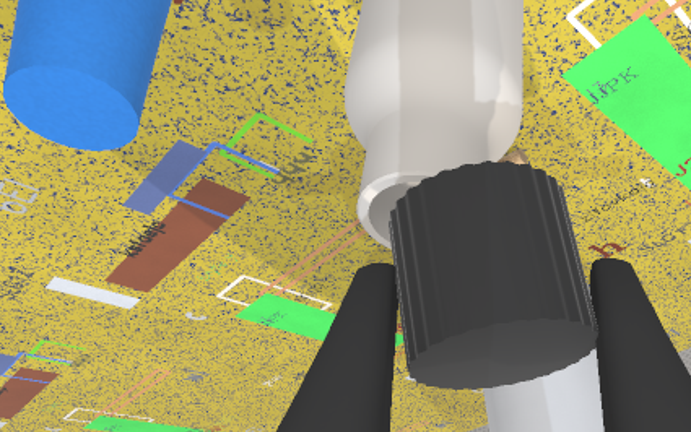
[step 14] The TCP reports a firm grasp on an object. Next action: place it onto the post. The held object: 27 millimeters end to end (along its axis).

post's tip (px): [422, 219]
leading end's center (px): [477, 216]
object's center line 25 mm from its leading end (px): [502, 349]
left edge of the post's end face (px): [359, 213]
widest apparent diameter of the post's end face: 126 px
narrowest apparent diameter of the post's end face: 81 px
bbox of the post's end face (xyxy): [359, 175, 484, 257]
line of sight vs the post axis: 50°
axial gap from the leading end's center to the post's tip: 9.9 mm
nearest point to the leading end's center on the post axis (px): [417, 259]
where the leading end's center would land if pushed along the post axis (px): [479, 174]
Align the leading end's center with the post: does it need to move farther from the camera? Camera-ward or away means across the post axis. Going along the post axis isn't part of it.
yes
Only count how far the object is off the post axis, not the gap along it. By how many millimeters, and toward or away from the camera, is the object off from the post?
14.1 mm toward the camera.
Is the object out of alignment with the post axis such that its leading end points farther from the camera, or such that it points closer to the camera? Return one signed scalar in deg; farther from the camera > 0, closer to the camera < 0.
-8
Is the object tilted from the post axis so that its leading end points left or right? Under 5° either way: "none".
left
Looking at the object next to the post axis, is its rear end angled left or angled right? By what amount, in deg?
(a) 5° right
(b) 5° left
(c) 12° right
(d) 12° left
c
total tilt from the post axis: 14°
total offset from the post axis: 17.4 mm
